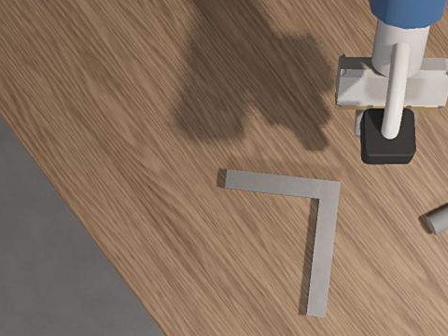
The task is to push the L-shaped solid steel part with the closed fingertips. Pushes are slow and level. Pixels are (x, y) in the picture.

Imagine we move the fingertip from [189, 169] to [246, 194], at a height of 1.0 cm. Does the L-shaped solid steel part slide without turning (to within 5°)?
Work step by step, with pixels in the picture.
In the picture, it goes mostly right.
The center of mass is at [302, 221].
The push's line passes through the center of mass.
Pushing right, through the center of mass, slides it with almost no turn.
Answer: Yes
